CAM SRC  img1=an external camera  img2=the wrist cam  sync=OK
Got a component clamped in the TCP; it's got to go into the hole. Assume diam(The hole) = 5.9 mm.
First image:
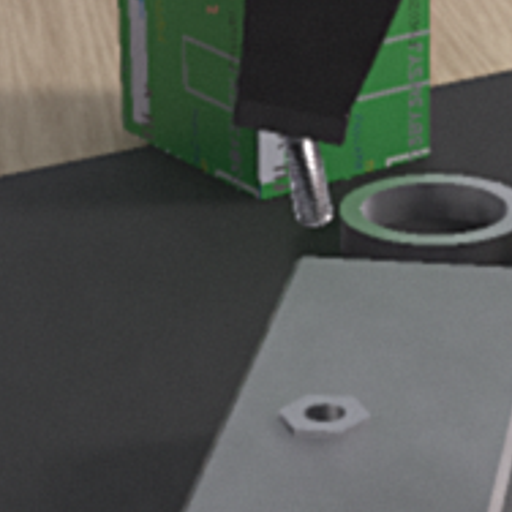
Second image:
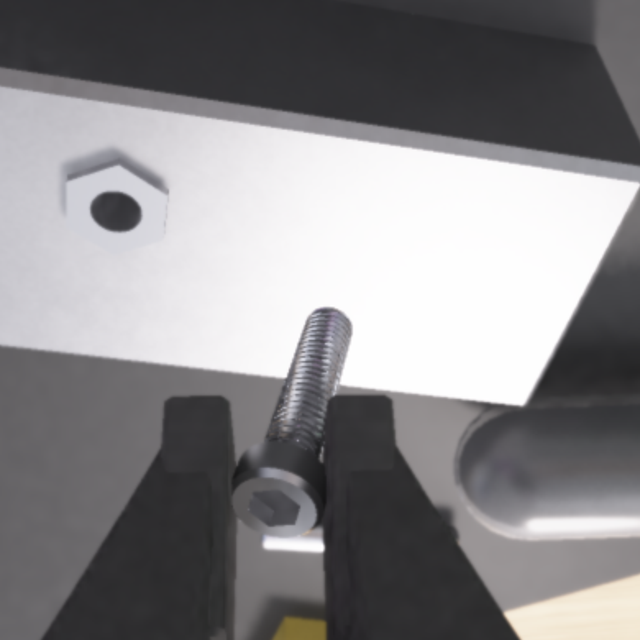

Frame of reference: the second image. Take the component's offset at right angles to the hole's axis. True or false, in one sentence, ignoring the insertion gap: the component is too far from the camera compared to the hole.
False, it is not too far from the camera.

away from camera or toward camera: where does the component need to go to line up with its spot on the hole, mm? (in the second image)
away from camera, 4 mm

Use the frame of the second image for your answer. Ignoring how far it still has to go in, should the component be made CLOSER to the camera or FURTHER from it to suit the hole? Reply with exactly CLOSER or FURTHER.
FURTHER

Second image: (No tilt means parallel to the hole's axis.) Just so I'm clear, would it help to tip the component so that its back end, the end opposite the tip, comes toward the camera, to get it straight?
No

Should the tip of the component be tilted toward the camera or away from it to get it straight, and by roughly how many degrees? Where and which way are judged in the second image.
Toward the camera, 6°

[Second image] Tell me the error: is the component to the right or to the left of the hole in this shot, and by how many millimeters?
To the right, 23 millimeters

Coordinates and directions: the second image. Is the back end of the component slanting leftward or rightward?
It slants leftward.

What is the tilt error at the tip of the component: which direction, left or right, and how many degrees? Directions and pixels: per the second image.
Right, 13°

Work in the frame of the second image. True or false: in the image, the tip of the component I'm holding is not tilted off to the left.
True
